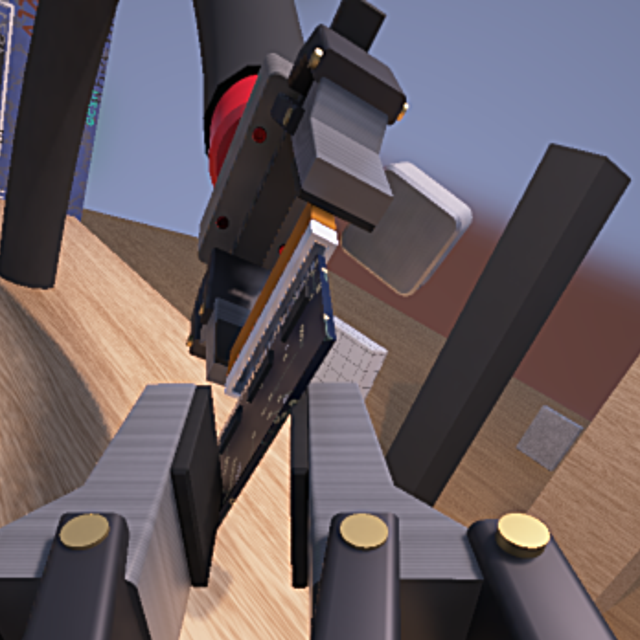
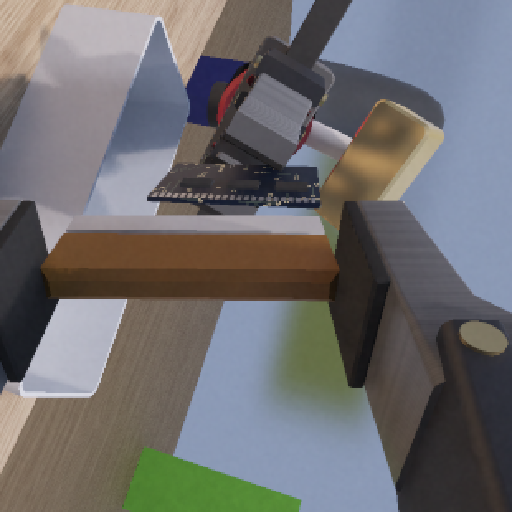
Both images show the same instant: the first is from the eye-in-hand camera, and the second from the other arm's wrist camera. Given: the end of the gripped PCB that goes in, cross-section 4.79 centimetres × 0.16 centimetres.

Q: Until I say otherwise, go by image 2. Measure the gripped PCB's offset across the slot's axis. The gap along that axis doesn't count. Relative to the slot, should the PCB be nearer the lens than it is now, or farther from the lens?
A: Nearer
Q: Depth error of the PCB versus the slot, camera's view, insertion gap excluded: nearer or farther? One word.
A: farther
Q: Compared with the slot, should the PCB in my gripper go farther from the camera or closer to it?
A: It should go closer to the camera.
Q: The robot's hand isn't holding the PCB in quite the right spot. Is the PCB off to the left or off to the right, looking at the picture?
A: It's off to the right.
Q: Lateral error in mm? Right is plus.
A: 8.0 mm
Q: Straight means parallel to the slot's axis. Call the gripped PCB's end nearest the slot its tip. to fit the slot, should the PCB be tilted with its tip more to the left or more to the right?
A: right
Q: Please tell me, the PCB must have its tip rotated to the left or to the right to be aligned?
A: To the right.
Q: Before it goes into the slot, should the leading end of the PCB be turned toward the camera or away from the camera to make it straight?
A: away
